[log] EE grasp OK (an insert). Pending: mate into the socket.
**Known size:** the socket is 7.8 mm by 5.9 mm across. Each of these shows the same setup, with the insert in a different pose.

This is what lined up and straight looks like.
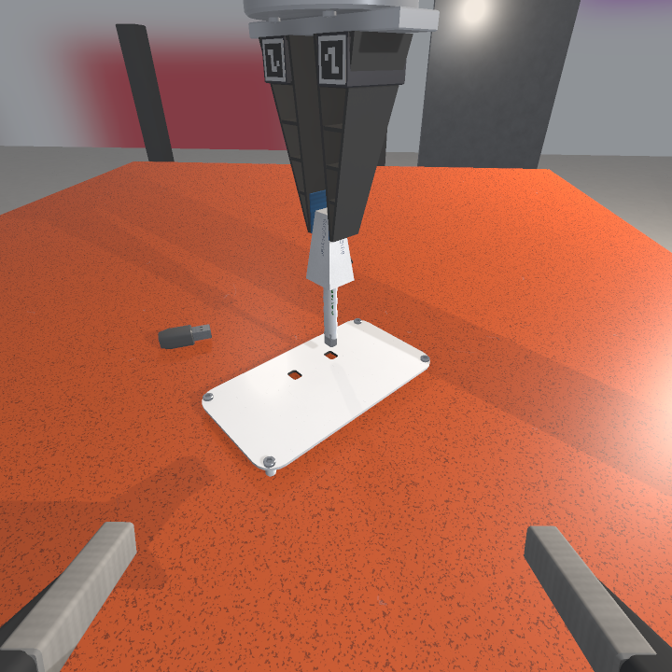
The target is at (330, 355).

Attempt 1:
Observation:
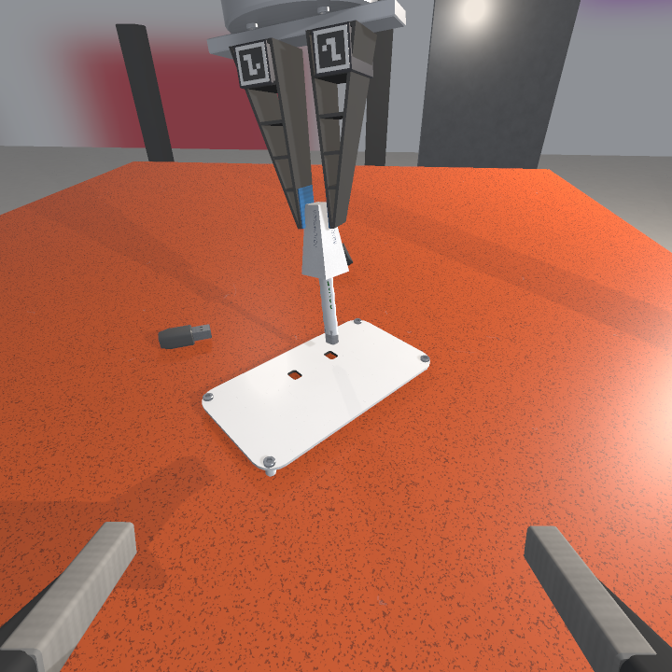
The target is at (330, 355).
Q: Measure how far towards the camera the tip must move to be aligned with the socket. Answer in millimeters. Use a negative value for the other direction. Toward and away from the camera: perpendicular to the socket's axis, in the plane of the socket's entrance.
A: -1

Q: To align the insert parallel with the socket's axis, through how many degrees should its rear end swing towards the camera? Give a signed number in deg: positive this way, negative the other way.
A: +9

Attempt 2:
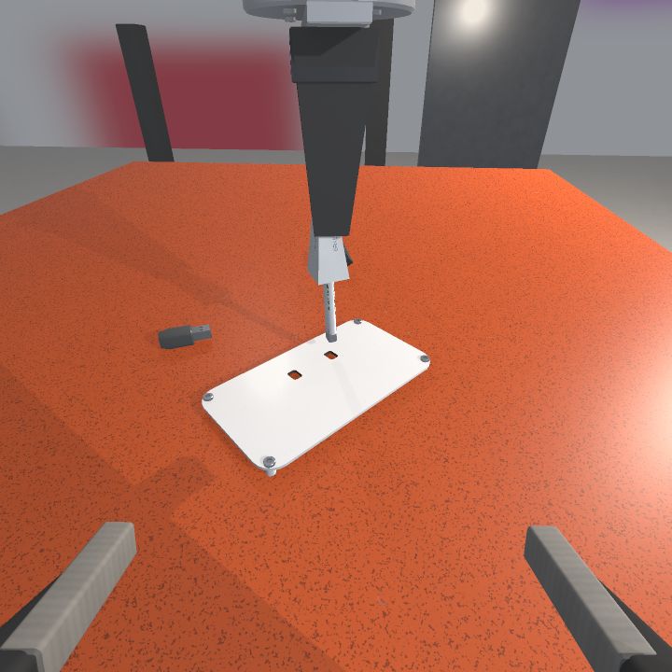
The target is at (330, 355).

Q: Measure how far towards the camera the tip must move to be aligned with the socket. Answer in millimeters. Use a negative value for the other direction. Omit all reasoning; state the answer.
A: +3

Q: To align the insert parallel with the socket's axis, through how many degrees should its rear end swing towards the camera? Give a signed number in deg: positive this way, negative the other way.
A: 0

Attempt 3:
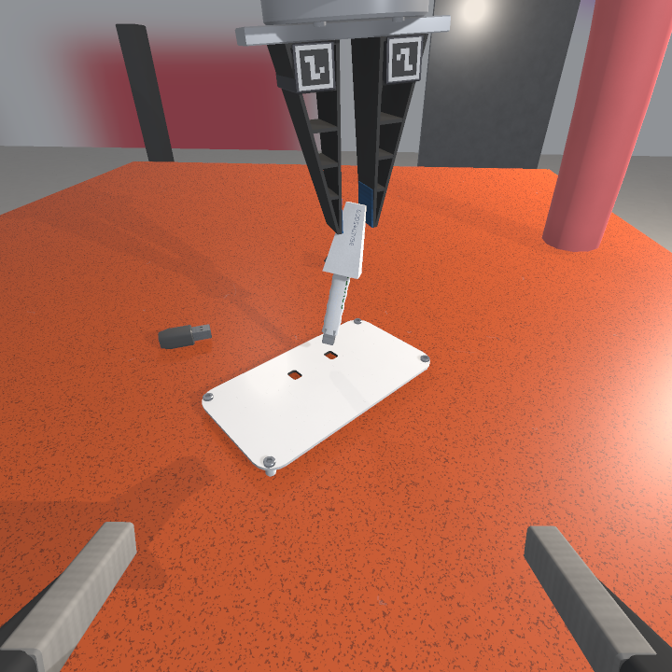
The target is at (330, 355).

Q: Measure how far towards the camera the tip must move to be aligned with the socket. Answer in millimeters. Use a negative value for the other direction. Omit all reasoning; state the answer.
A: -3

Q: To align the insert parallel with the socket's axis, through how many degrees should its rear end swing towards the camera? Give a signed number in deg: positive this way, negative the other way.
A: +13

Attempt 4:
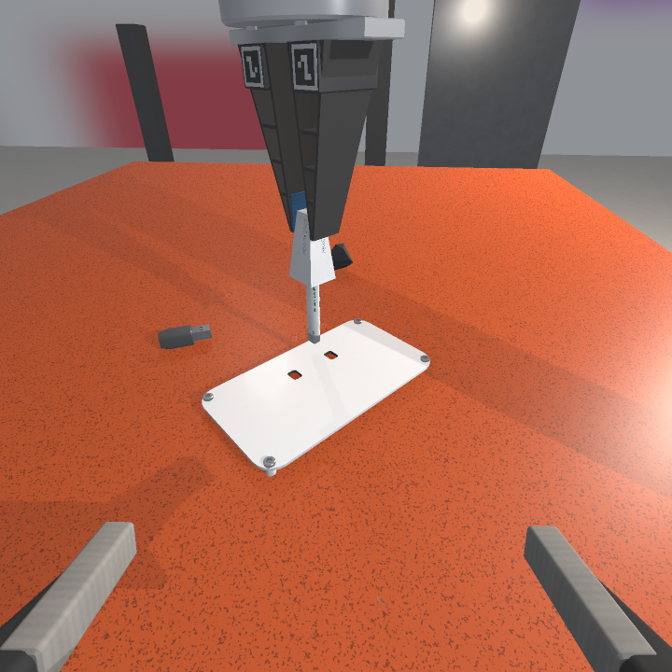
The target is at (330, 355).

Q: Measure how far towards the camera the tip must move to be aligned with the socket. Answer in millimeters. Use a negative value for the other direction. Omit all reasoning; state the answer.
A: +7

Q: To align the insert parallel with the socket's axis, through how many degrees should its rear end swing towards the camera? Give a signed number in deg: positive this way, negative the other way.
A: 0

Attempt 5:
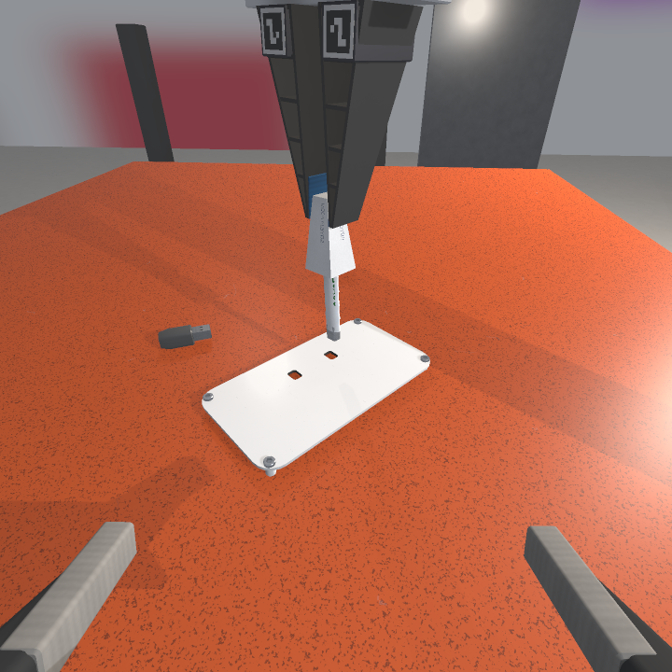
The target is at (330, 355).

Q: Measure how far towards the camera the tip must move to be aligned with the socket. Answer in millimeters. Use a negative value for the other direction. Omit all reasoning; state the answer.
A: -7

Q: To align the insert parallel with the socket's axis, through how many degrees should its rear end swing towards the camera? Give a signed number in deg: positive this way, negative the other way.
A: +2

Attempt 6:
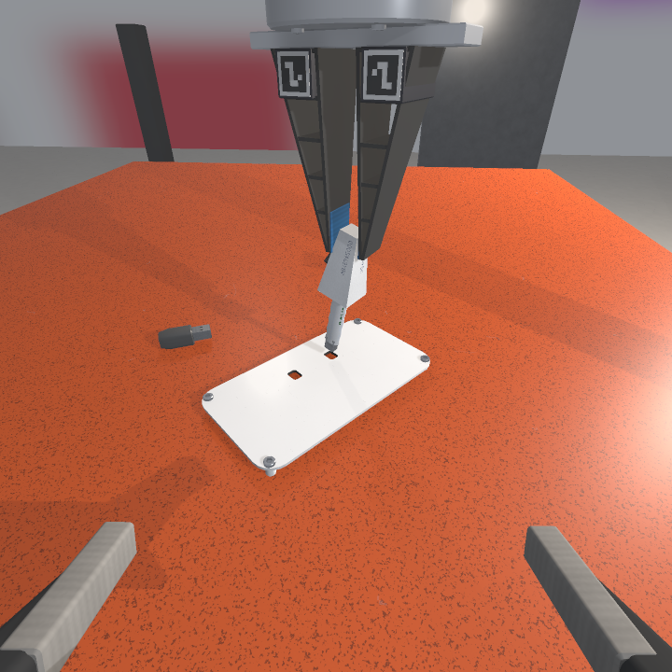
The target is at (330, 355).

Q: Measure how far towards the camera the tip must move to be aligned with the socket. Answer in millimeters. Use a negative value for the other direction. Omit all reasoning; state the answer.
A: 0

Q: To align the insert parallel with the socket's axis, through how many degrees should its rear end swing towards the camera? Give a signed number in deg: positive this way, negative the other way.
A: -10

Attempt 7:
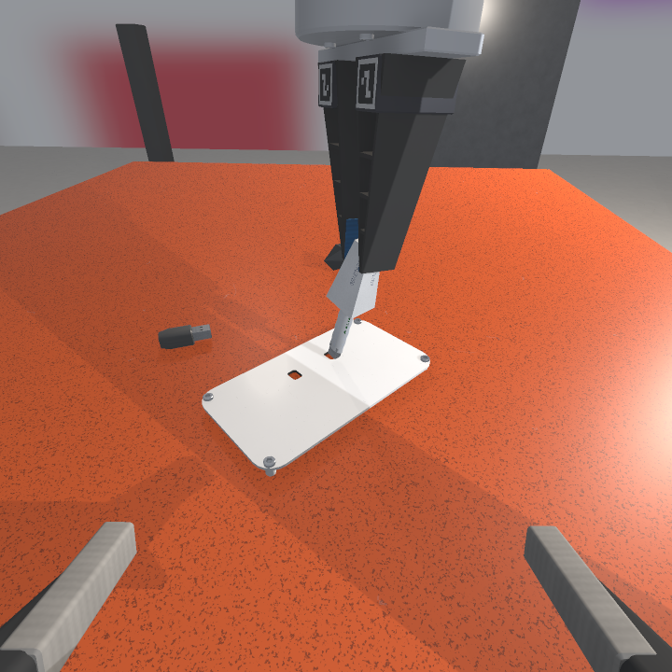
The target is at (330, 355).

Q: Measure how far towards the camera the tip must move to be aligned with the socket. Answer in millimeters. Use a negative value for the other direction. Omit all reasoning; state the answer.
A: -4

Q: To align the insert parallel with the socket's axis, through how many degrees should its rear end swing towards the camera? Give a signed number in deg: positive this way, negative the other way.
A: -12
